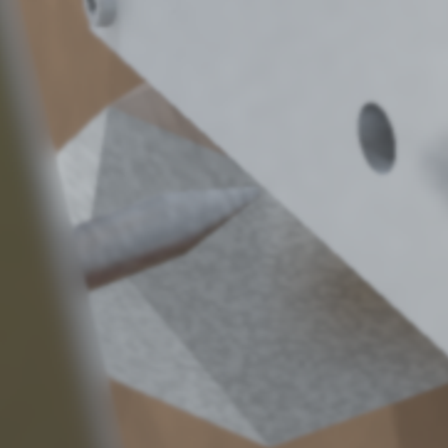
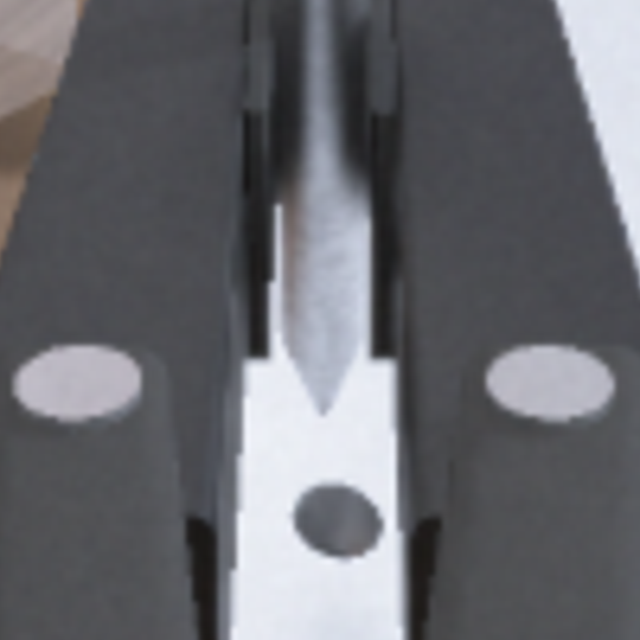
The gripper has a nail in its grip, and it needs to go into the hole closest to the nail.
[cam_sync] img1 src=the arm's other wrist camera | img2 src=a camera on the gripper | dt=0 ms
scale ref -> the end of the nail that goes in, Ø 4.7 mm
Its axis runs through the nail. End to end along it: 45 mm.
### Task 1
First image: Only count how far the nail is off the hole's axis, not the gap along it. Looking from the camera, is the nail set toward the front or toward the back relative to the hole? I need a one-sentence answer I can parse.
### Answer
It is set toward the back.
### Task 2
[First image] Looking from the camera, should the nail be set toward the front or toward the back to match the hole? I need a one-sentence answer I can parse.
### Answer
It should be set toward the front.
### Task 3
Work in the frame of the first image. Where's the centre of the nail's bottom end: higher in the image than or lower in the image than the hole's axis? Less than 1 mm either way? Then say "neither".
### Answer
Lower
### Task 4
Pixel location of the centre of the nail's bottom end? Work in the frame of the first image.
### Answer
(257, 191)
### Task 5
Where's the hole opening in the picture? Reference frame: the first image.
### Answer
(376, 138)
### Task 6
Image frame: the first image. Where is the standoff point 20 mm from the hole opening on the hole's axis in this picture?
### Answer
(123, 177)
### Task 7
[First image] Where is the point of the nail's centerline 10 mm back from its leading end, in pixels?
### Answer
(135, 238)
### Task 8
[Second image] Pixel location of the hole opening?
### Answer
(337, 520)
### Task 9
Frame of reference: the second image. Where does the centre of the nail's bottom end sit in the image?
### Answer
(323, 411)
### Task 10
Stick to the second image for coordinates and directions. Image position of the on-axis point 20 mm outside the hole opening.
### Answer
(405, 293)
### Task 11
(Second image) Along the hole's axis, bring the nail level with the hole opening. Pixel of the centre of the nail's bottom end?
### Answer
(293, 517)
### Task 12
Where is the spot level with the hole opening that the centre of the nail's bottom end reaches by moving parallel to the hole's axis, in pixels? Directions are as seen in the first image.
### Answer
(377, 172)
